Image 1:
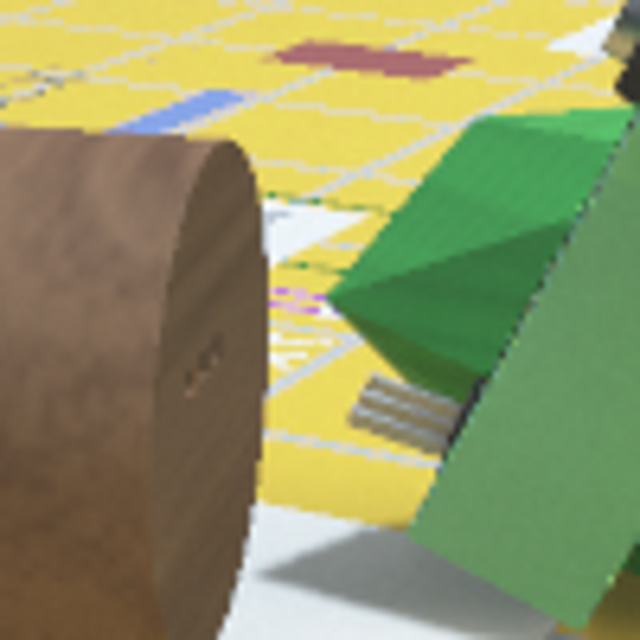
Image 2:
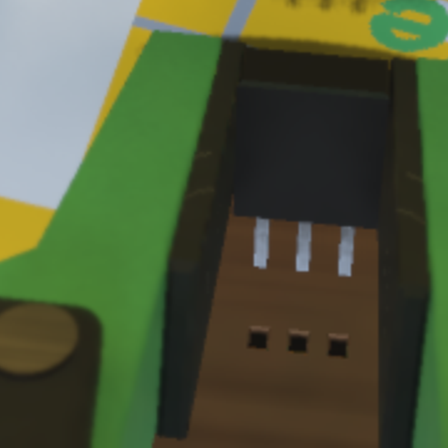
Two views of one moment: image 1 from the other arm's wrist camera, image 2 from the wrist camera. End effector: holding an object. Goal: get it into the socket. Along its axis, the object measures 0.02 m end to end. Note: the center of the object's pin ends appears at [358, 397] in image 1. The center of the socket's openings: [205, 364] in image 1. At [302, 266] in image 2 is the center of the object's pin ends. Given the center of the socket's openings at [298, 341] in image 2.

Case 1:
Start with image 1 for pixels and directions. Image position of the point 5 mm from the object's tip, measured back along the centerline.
[430, 423]

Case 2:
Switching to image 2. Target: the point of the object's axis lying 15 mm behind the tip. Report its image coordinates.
[312, 121]

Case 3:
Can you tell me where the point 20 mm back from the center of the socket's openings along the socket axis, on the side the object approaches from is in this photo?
[303, 222]

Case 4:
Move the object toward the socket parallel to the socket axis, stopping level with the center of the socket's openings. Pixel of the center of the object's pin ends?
[299, 324]

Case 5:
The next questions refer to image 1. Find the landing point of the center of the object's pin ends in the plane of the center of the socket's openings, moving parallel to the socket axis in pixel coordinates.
[205, 385]

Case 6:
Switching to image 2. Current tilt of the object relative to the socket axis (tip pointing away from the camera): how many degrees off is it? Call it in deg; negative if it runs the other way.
-16.3

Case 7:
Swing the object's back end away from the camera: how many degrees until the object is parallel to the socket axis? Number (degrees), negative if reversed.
-16.3

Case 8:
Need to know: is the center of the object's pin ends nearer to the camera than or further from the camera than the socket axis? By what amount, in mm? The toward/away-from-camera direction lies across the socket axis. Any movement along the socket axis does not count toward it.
Further, 1 mm

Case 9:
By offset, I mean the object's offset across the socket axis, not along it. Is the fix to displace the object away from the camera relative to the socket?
No

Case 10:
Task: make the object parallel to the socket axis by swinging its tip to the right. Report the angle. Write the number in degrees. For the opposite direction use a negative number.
+0.8

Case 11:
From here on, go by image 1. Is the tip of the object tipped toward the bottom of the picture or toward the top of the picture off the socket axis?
Up

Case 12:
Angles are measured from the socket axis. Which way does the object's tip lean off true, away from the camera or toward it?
Toward

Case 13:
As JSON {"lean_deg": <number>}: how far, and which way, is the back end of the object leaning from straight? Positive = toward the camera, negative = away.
{"lean_deg": -5.2}

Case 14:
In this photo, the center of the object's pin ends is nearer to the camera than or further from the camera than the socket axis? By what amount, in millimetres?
0 mm

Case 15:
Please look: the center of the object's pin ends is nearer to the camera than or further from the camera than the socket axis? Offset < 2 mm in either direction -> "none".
none
